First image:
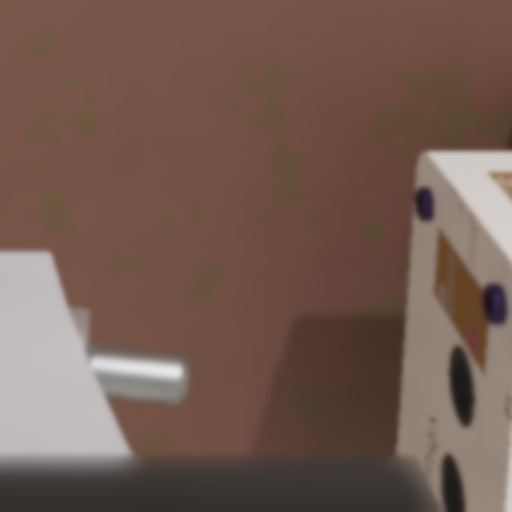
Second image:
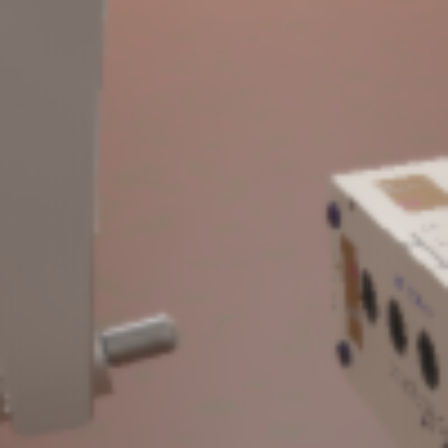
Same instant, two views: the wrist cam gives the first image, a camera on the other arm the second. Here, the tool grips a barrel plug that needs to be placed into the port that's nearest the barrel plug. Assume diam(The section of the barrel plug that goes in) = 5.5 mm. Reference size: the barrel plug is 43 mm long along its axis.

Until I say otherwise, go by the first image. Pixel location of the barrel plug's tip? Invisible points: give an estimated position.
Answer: [187, 379]

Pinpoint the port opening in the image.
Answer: [461, 385]

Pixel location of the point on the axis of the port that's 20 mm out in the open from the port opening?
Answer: [274, 385]

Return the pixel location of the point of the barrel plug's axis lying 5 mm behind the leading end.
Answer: [140, 374]

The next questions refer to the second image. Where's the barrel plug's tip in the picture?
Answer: [175, 331]

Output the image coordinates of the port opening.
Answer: [368, 297]

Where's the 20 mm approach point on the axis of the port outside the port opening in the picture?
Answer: [237, 319]

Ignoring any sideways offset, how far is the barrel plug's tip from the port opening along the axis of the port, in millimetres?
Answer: 29.3 mm

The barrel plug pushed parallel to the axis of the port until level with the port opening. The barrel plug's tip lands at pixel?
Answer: [367, 298]

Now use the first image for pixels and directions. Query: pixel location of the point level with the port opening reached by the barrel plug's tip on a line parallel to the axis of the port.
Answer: [460, 379]

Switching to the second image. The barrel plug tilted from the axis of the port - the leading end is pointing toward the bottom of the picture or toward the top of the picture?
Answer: Up

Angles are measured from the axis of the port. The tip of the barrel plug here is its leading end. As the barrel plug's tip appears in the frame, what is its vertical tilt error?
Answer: Tip tilted up

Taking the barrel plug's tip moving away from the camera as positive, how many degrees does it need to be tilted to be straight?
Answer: 5°

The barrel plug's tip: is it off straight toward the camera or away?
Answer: Toward, by 5°.
